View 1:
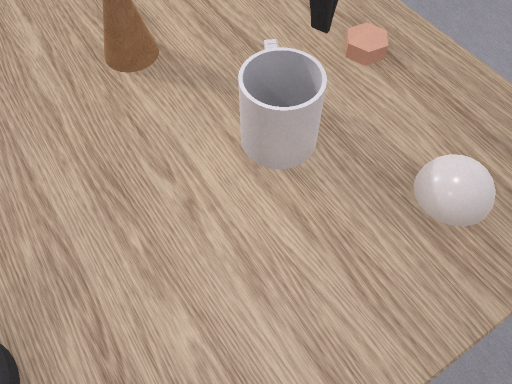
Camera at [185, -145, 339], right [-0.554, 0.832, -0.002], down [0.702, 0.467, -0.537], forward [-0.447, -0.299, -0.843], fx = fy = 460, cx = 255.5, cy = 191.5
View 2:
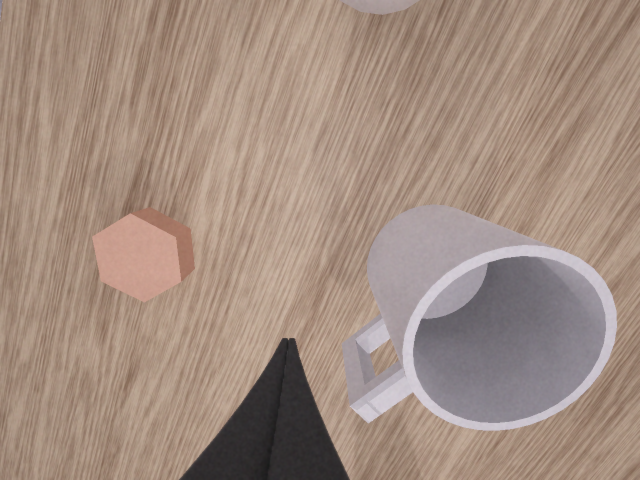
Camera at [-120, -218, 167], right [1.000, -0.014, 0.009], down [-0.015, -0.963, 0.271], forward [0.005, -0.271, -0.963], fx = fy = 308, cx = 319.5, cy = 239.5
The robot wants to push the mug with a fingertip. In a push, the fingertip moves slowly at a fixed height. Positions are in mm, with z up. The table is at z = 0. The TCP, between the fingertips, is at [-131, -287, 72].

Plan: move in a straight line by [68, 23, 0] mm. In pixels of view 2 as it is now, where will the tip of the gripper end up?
[487, 295]

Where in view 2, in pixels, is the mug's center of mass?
[441, 298]

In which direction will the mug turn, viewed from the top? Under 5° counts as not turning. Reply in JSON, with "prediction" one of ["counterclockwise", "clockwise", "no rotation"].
{"prediction": "clockwise"}
